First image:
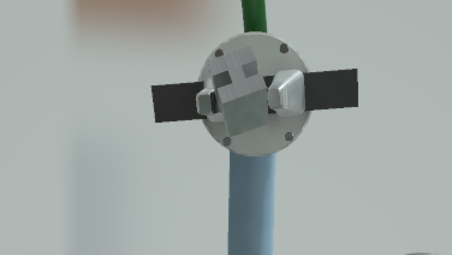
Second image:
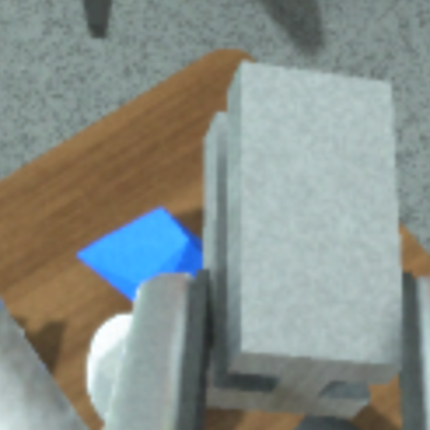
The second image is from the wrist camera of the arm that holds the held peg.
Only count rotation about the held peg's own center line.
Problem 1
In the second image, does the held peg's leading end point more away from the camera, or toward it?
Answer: Away
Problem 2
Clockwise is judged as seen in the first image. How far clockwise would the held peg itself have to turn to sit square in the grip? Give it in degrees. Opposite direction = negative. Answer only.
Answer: +16
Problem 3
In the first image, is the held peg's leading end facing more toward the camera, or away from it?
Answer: Toward
